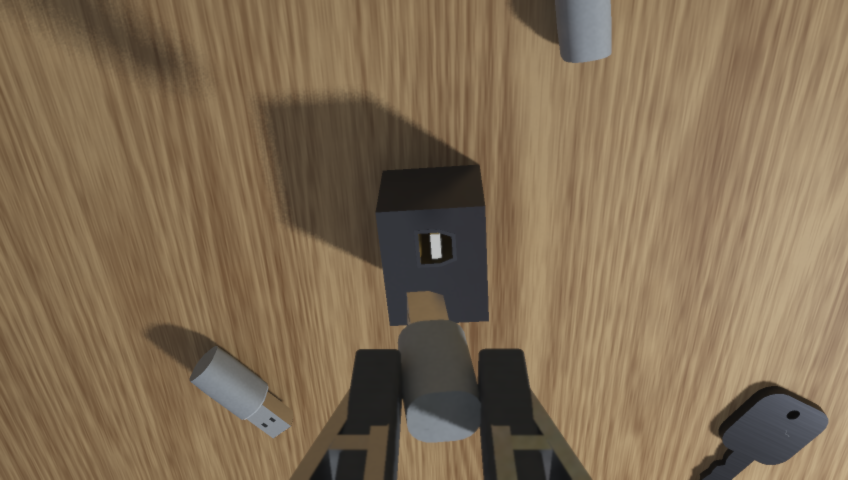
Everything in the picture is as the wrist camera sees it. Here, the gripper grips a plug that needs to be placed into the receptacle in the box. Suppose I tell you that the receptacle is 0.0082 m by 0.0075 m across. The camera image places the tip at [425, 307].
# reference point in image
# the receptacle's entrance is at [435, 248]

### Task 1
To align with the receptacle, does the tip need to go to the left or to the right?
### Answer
right

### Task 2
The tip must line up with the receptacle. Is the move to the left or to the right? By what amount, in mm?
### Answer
2.1 mm right

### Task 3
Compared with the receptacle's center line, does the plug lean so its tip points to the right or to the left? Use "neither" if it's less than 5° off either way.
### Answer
left

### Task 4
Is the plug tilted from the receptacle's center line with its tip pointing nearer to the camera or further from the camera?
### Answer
further

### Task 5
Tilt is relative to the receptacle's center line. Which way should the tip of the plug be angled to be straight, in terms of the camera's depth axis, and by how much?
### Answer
Toward the camera, 3°

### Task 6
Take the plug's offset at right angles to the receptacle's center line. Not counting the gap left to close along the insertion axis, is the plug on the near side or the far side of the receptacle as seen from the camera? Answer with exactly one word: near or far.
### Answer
far

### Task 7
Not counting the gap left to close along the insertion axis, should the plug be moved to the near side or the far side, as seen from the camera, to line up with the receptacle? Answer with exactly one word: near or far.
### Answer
near

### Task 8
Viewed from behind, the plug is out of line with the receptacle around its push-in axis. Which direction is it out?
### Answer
Clockwise

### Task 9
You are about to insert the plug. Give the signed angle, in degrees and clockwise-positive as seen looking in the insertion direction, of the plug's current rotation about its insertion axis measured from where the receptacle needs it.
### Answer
+3°

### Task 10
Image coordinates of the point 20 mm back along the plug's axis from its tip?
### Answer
[436, 369]

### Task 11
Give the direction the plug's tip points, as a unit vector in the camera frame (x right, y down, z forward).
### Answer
[-0.09, -0.45, 0.89]

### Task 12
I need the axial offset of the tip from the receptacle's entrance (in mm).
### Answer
21.3

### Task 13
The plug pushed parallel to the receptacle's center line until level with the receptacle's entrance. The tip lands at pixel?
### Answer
[426, 252]

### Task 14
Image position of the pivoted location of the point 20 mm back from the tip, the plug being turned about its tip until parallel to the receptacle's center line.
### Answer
[423, 375]
